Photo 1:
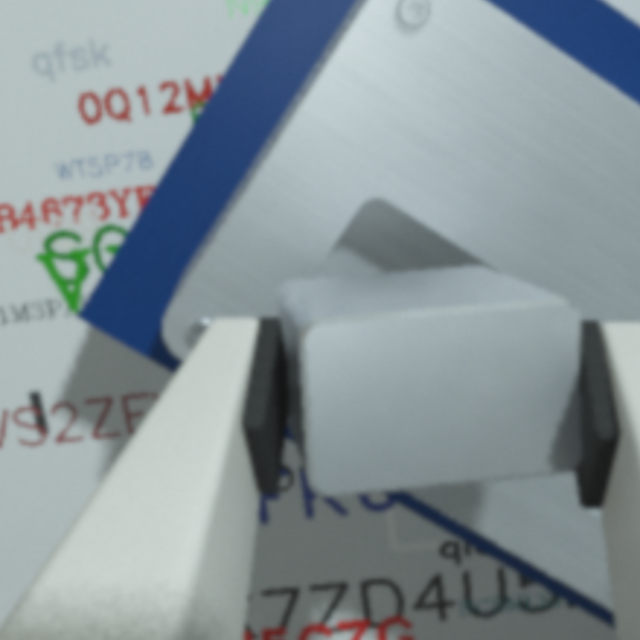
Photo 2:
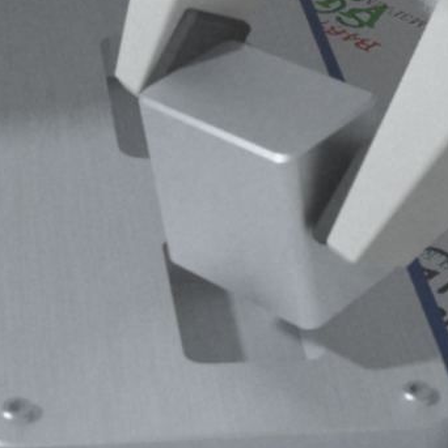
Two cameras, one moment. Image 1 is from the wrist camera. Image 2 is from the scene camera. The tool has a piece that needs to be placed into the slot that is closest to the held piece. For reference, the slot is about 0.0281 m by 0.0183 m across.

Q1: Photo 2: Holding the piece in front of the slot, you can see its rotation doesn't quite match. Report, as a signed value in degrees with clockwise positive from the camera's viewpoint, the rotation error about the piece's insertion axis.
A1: -36 degrees

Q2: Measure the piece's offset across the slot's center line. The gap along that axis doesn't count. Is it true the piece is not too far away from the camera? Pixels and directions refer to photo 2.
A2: Yes

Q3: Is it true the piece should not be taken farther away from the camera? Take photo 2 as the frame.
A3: No

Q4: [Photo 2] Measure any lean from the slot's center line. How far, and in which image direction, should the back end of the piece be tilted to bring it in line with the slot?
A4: 13° to the right

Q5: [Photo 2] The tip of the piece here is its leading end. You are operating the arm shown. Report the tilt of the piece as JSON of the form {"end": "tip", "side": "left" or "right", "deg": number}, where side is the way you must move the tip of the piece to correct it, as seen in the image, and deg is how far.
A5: {"end": "tip", "side": "left", "deg": 13}

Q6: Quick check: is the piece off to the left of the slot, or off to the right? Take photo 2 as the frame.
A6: It's off to the right.

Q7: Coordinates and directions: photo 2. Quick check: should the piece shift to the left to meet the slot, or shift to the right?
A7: It should shift to the left.

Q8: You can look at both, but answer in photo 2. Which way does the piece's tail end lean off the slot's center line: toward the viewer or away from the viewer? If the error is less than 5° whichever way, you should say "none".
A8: none

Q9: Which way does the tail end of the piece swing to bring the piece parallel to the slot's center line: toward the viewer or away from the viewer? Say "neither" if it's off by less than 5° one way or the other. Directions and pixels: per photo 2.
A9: neither
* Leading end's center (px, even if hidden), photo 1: (388, 341)
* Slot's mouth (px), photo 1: (421, 303)
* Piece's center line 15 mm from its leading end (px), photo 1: (417, 370)
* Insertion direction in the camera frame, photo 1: [0.02, -0.27, 0.96]
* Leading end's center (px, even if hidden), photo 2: (282, 262)
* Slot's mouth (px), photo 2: (240, 296)
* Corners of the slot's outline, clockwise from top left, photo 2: (160, 237), (289, 235), (327, 359), (185, 364)
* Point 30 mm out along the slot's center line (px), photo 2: (260, 101)
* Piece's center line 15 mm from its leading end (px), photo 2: (267, 168)
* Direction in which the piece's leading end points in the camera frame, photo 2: [0.12, 0.87, 0.49]
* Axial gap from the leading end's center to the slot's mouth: 7.3 mm
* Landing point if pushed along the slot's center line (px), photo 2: (277, 308)
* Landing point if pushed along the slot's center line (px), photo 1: (383, 319)
